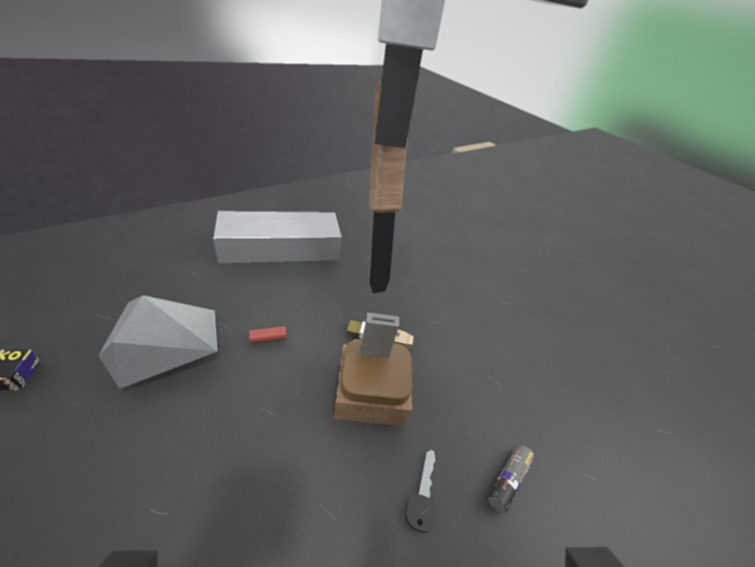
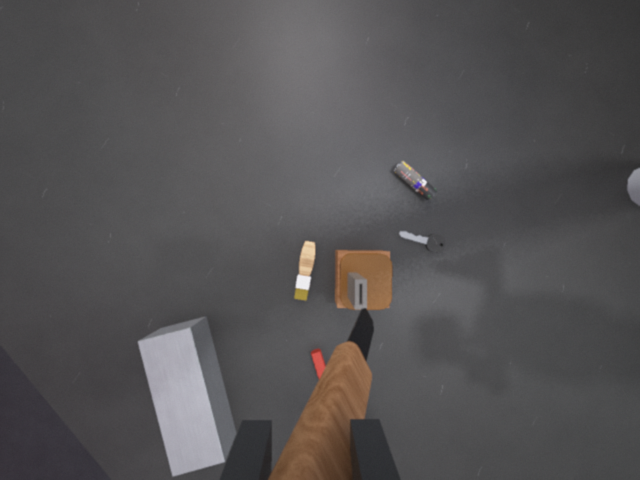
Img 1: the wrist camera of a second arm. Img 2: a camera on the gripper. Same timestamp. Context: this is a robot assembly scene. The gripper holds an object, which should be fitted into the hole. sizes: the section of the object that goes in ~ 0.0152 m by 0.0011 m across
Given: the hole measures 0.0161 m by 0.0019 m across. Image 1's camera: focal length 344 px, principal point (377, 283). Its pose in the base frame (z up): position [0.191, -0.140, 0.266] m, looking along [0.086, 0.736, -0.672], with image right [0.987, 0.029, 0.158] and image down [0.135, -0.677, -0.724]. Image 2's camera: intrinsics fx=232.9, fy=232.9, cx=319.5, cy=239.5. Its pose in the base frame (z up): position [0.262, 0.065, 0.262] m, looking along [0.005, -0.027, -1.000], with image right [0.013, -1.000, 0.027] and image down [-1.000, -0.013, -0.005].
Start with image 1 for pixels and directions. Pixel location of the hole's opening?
(383, 319)
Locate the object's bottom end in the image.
(379, 292)
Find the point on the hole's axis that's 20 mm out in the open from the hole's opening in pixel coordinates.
(387, 300)
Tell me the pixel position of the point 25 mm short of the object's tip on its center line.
(381, 256)
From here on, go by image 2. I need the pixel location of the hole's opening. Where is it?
(360, 294)
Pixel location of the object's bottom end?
(369, 314)
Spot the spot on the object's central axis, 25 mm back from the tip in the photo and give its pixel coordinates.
(363, 331)
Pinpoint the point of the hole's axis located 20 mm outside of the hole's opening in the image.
(366, 300)
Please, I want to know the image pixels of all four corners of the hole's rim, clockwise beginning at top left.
(359, 284), (362, 284), (361, 304), (359, 304)
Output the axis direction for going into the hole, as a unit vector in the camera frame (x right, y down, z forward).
[-0.03, 0.00, 1.00]
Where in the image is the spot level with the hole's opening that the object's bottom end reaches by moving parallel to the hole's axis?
(361, 303)
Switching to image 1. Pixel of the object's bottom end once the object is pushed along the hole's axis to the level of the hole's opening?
(373, 318)
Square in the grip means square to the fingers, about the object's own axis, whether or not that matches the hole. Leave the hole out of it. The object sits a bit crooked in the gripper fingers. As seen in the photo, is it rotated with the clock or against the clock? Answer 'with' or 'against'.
against
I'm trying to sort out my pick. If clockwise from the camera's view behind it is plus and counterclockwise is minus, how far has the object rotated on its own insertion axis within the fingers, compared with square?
-30°
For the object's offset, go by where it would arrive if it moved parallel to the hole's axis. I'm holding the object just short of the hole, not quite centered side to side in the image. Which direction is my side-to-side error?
Leftward.
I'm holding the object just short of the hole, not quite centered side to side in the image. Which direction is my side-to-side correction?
Rightward.
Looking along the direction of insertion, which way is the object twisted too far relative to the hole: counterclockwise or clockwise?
counterclockwise
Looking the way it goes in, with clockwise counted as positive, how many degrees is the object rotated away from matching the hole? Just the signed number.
-29
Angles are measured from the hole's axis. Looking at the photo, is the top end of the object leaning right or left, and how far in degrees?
Left, 8°
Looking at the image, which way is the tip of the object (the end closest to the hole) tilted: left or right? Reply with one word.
right
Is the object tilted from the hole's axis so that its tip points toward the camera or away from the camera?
Toward
